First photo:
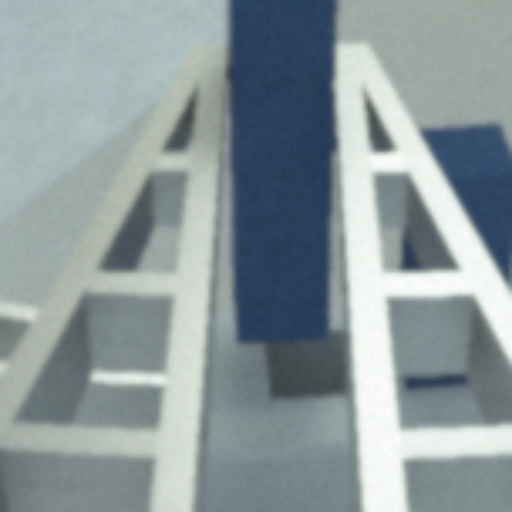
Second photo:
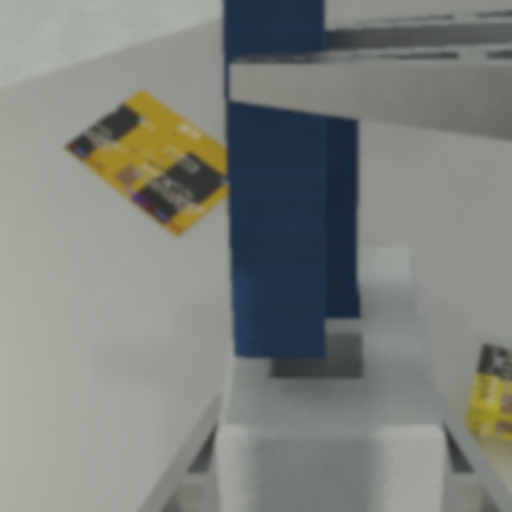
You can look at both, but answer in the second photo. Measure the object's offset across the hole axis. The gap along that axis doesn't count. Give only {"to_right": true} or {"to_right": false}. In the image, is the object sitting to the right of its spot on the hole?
{"to_right": false}

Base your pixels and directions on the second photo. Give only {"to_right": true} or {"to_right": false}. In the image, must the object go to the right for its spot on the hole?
{"to_right": true}

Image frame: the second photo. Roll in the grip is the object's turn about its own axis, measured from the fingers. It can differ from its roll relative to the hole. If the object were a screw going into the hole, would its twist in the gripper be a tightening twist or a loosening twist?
It would be a loosening twist of 5 degrees.

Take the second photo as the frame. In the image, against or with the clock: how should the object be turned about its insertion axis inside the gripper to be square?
with the clock

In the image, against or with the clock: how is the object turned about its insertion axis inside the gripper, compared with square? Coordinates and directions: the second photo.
against the clock

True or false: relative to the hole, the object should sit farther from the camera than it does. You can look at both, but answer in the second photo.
True

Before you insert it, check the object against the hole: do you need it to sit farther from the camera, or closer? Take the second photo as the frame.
Farther

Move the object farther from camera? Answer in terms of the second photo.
Yes
